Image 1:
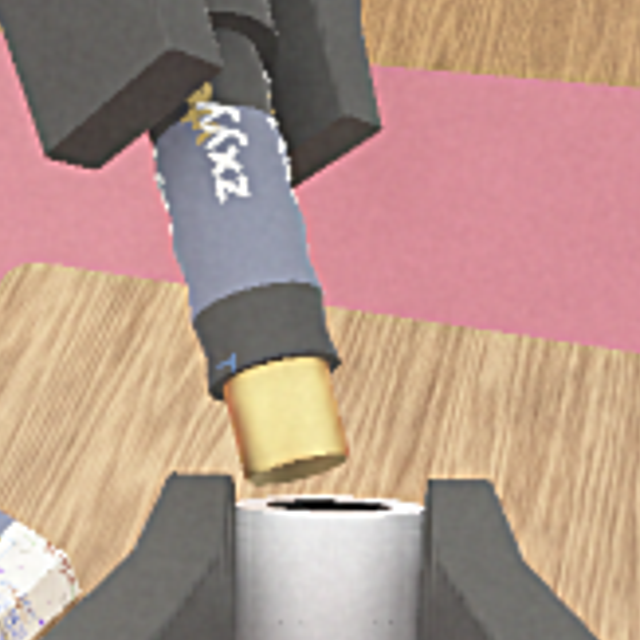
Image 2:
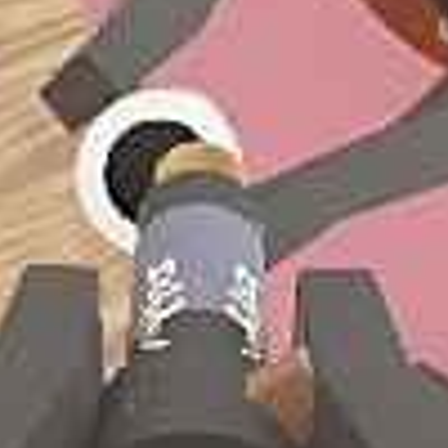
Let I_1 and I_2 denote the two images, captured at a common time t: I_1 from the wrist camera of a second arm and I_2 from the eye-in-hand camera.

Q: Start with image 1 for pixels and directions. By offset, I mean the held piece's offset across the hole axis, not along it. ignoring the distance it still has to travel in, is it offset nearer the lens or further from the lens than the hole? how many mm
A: nearer the lens, 4 mm
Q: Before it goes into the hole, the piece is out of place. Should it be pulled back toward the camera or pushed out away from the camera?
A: Pushed out
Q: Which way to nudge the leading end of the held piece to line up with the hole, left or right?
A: right
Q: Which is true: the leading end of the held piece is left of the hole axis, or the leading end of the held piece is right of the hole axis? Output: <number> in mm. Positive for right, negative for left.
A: -4
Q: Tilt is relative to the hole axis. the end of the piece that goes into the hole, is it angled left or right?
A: right
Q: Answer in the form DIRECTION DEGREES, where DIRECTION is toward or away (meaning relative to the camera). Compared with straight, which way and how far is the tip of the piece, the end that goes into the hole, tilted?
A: toward 15
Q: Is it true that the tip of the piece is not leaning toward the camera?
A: No
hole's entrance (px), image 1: (329, 505)
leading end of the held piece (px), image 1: (298, 470)
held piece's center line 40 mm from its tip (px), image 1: (217, 150)
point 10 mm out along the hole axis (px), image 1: (331, 421)
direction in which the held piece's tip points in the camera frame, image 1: [0.24, 0.97, -0.08]
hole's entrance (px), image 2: (159, 175)
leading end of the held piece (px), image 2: (199, 182)
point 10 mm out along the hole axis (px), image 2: (159, 184)
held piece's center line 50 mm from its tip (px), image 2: (195, 417)
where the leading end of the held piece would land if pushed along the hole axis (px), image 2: (199, 178)
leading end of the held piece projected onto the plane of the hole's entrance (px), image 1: (297, 508)
